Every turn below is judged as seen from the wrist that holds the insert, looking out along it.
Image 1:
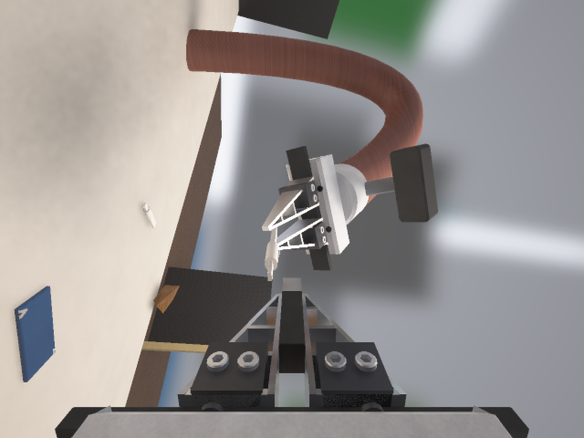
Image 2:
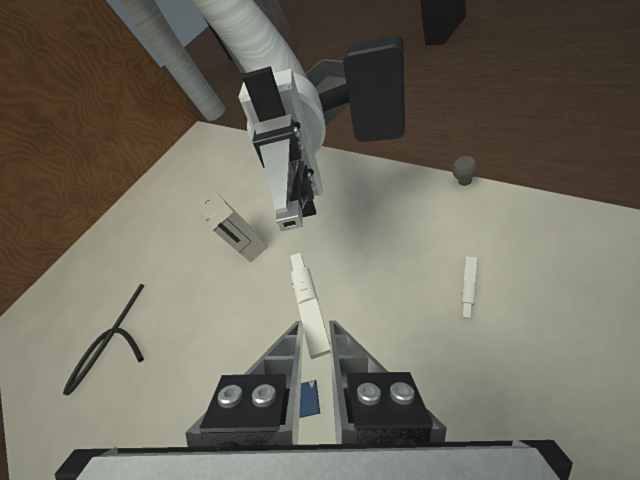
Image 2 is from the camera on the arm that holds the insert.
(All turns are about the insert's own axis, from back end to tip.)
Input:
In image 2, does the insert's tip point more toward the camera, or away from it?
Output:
away
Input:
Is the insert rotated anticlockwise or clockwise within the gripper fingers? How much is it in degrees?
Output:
anticlockwise, 14°
